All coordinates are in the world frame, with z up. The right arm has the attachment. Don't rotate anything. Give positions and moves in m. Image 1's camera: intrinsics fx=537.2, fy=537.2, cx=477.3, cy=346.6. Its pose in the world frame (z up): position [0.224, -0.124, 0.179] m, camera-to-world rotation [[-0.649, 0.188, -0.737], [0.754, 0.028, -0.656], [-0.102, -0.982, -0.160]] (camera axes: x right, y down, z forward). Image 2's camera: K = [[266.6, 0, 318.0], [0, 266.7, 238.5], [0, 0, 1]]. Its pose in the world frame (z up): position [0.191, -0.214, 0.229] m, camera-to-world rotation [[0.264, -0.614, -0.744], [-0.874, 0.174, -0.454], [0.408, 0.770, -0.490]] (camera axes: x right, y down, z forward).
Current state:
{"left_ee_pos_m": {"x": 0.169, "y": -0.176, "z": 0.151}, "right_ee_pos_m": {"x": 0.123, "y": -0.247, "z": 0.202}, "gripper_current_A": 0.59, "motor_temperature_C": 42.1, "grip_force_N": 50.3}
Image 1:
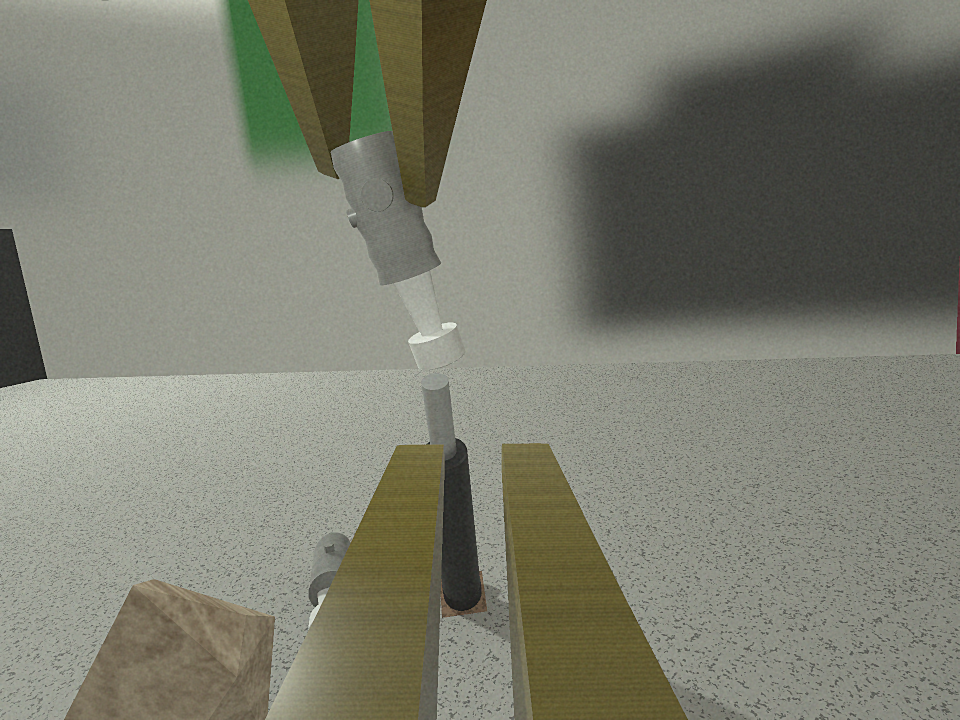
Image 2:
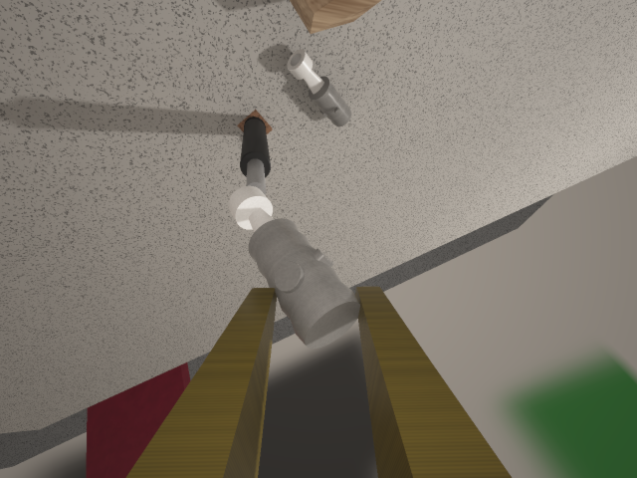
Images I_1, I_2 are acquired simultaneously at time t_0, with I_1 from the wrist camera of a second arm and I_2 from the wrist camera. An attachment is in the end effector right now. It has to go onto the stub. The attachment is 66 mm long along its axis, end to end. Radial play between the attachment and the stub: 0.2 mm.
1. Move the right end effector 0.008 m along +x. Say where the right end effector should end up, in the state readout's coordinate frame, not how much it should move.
{"x": 0.131, "y": -0.247, "z": 0.202}
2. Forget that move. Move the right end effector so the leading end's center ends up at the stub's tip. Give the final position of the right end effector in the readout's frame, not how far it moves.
{"x": 0.121, "y": -0.253, "z": 0.194}
